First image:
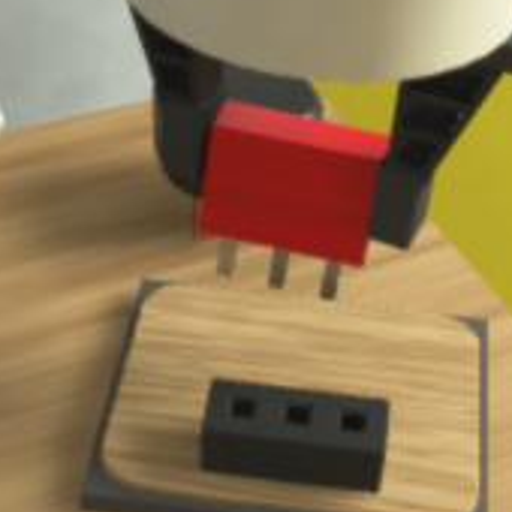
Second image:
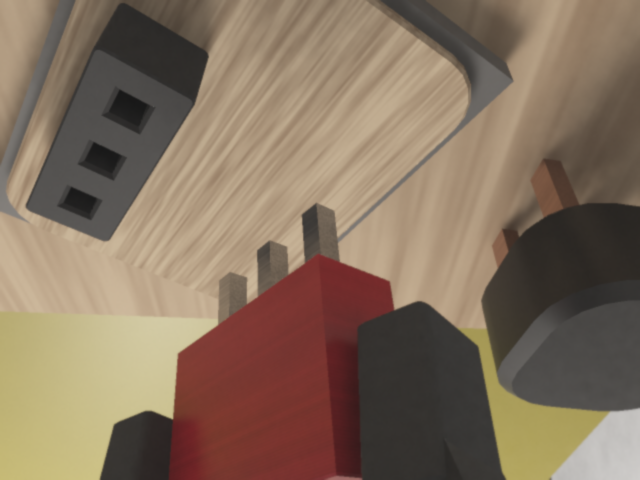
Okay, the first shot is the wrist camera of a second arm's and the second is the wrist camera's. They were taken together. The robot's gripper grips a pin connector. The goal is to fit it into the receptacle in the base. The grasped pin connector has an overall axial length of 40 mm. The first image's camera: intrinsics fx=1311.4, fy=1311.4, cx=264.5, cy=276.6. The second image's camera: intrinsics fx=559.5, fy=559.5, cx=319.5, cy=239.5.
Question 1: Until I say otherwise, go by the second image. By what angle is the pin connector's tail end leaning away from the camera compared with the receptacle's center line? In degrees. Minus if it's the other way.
7
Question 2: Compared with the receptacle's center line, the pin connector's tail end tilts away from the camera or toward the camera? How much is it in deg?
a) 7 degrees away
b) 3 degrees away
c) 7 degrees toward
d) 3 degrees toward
a
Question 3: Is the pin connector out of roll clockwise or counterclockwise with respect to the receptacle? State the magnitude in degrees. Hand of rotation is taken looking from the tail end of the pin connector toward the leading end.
4 degrees clockwise
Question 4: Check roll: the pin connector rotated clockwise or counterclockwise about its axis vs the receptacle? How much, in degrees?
4 degrees clockwise
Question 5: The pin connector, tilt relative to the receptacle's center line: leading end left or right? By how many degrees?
8 degrees left
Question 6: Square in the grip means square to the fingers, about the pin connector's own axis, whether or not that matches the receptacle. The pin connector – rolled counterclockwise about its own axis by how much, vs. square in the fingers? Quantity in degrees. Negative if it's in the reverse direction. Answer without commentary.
11
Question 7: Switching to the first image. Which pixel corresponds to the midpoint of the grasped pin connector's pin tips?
(276, 283)
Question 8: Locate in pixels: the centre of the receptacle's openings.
(297, 413)
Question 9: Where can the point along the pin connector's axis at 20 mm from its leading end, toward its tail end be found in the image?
(289, 209)
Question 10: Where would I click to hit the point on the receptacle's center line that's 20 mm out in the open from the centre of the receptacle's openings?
(303, 348)
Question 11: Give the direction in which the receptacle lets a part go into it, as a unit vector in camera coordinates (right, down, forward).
[-0.05, 0.74, 0.67]
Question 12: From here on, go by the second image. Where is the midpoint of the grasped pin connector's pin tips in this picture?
(272, 248)
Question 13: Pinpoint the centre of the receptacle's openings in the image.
(102, 160)
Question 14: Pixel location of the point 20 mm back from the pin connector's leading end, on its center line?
(275, 362)
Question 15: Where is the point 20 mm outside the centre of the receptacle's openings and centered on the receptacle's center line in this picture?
(62, 250)
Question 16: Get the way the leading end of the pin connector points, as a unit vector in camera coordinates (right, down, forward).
[-0.07, -0.83, 0.55]
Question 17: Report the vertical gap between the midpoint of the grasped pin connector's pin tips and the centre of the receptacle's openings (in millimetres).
10.5
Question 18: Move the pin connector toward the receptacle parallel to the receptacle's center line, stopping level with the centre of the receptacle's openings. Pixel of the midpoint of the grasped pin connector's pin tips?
(276, 204)
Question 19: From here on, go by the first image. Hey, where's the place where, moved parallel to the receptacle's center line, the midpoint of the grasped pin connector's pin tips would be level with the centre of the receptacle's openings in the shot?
(273, 317)
